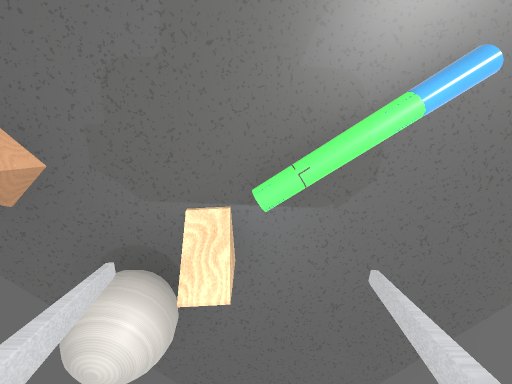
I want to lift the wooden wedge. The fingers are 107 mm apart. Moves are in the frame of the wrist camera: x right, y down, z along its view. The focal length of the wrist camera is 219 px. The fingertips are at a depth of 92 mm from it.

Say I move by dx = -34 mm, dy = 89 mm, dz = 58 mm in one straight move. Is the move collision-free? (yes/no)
no

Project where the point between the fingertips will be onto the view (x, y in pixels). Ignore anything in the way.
(199, 370)

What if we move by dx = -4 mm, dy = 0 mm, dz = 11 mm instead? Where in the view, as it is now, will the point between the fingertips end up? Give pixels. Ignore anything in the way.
(238, 263)

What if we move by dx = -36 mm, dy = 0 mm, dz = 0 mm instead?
(159, 272)

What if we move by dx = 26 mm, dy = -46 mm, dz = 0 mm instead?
(305, 163)

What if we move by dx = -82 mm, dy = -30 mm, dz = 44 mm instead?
(117, 198)

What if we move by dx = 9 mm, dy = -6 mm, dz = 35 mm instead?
(263, 240)

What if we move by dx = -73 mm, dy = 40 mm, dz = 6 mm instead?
(82, 355)

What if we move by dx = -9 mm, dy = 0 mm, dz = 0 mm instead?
(223, 272)

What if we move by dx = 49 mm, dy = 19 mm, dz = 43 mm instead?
(328, 277)
